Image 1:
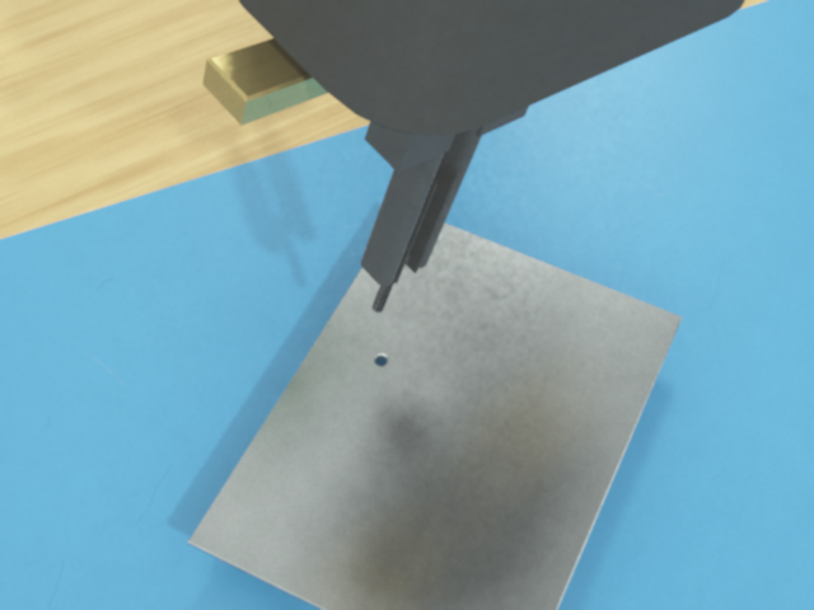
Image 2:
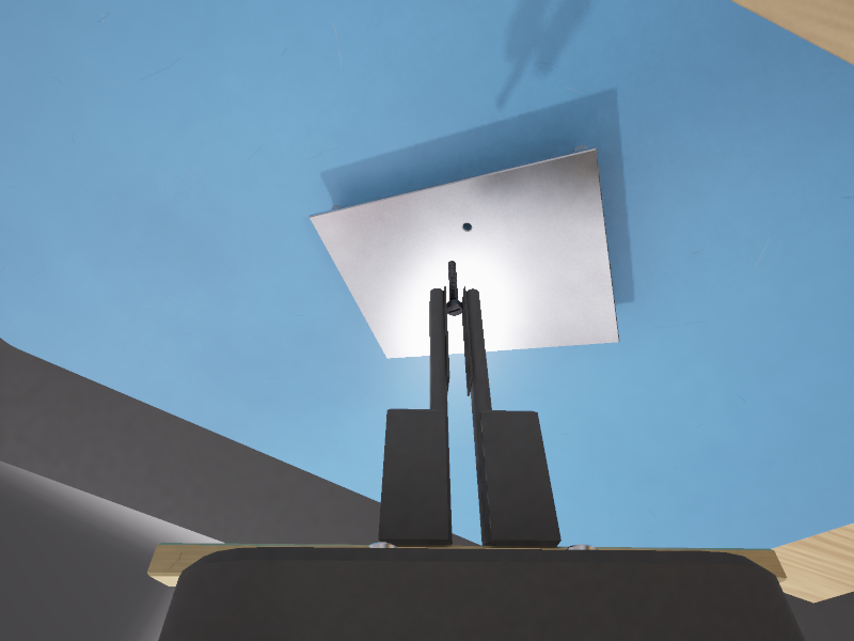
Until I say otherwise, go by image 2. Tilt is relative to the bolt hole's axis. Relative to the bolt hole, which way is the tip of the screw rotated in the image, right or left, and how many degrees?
Left, 15 degrees

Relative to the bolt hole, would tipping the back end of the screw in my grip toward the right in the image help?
No

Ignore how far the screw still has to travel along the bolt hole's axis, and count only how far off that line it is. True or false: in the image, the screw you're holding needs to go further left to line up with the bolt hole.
False

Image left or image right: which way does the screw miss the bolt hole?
Image left

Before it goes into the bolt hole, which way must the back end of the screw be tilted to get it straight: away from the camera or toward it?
The back end must be tilted 2° toward the camera.

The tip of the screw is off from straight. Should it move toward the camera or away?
away

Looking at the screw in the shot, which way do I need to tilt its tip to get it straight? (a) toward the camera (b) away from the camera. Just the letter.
b
